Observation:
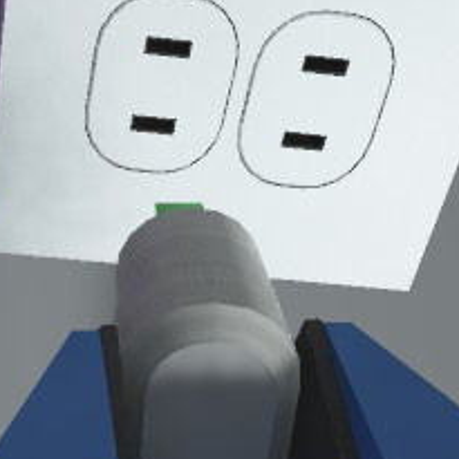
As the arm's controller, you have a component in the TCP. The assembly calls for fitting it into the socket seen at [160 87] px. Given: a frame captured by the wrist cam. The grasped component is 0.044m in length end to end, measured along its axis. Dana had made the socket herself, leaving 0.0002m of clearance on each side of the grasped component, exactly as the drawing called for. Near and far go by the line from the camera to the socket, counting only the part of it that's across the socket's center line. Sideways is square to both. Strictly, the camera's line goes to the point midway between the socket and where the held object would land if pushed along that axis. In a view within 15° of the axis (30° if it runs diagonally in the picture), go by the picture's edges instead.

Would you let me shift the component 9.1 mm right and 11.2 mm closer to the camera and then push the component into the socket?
No. Tilt the component's tail end 5° right and 4° farther from the camera, pivoting on its tip. Roll it 8° clockwise, as seen from its tail end. Then make that move, and guide it straight in.
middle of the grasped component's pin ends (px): (174, 249)
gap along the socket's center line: 32.6 mm
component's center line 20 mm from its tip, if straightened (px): (204, 319)
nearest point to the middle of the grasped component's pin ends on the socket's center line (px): (201, 149)
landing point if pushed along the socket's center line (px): (141, 170)
